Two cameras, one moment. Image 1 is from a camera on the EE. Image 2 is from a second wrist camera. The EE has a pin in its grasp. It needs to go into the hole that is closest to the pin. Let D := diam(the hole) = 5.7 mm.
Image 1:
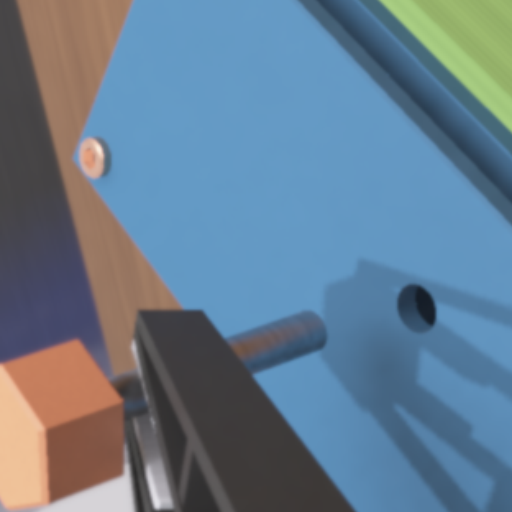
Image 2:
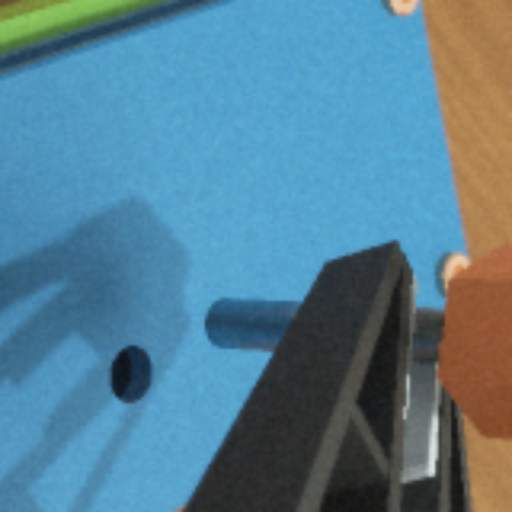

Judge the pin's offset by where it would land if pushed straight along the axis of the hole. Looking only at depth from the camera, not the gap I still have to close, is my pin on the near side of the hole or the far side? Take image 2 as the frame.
It's on the far side.
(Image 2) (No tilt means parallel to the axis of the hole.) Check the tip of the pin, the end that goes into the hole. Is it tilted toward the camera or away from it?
Away from it
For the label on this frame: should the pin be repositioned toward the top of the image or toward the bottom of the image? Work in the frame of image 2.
Bottom
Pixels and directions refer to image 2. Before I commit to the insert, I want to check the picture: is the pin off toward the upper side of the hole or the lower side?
It's off toward the upper side in the picture.
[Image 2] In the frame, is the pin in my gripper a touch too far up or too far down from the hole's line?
up
